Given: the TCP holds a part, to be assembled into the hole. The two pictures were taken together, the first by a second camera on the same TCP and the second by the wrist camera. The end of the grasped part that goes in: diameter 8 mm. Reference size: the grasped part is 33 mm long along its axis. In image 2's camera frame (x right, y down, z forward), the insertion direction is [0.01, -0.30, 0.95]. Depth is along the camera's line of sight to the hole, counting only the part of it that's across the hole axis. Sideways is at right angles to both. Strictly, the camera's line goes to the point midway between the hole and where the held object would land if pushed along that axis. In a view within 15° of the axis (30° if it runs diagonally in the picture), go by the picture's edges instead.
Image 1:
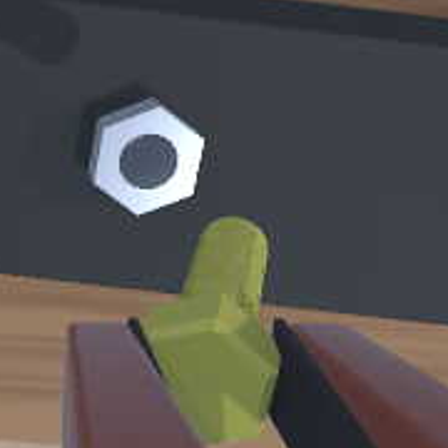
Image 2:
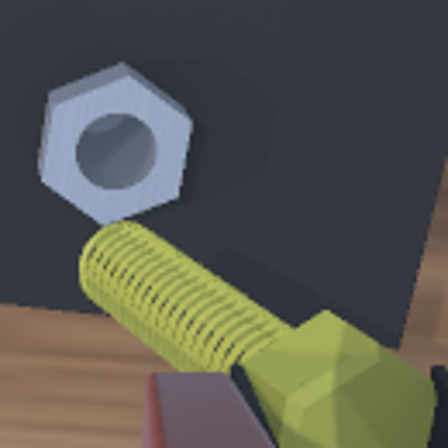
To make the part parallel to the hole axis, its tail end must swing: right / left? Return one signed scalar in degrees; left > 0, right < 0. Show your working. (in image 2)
Leading end at (117, 261)
30 mm back along its center line: (330, 422)
If it were straight, that would be at (174, 442)
The difference has a component of 155.3 px right
At about 14.9 px/mm, that's 155.3 / 14.9 = 10.4 mm
Its tail end leans asin(10.4 / 30) = 20° that way, so its leading end points left
Answer: 20
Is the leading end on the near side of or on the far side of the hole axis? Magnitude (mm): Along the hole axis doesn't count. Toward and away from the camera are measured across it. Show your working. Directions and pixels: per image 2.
Image 2: leading end at (117, 261), hole at (116, 152)
Image 1: leading end at (233, 246), hole at (148, 161)
Let g be the gap along the axis, d the offset away from image 2's camera, and s the offset to the right in image 2
s ≈ -3.4 mm
In image 2 it looks 8.9 mm out along the axis: 0.36 g + 0.93 d + 0.03 s = 8.9
In image 1 it looks 13.7 mm out along the axis: 0.39 g - 0.89 d - 0.23 s = 13.7
Solving: g = 29.3 mm, d = -1.7 mm
Answer: 1.7 mm to the near side
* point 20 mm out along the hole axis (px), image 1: (182, 214)
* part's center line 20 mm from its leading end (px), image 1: (214, 322)
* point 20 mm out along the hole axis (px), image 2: (144, 224)
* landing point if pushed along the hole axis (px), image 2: (81, 149)
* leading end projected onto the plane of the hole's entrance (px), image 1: (173, 163)
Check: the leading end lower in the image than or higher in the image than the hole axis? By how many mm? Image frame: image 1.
0.3 mm lower
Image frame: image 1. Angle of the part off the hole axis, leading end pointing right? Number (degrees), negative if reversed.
21
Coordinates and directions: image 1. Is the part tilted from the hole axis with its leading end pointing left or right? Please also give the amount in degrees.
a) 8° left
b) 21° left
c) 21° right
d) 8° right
c
